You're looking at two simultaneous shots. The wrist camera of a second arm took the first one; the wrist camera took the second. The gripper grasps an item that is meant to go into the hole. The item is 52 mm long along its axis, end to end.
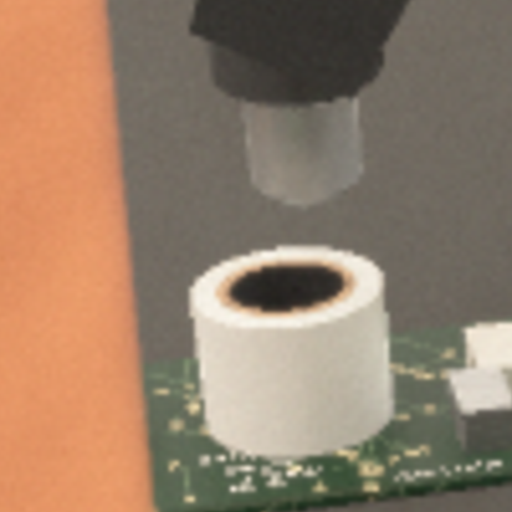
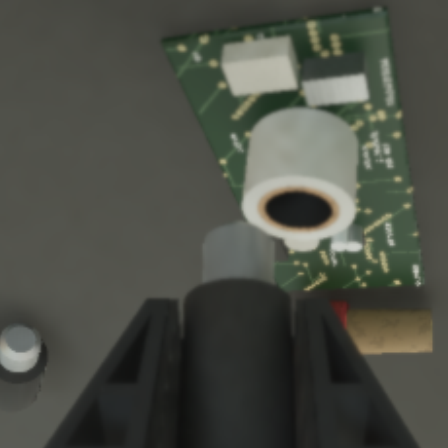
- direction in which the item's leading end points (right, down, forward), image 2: [0.00, -0.87, 0.49]
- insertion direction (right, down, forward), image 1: [0.06, 0.83, 0.55]
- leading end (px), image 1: (307,187)
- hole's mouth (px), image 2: (298,210)
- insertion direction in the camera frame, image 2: [0.09, -0.88, 0.46]
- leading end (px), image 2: (238,234)
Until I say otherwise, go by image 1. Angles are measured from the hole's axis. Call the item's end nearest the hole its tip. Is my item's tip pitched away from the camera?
Yes.
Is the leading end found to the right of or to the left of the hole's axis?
right
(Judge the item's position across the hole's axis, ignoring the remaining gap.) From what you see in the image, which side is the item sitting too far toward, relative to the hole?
The right
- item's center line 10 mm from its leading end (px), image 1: (300,101)
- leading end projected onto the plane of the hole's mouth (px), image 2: (242,201)
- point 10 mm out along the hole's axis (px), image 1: (277,198)
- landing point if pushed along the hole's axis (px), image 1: (314,248)
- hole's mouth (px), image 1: (286,287)
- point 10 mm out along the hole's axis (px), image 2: (294,257)
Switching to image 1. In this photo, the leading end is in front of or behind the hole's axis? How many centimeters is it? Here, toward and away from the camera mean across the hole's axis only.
behind, 0.97 cm
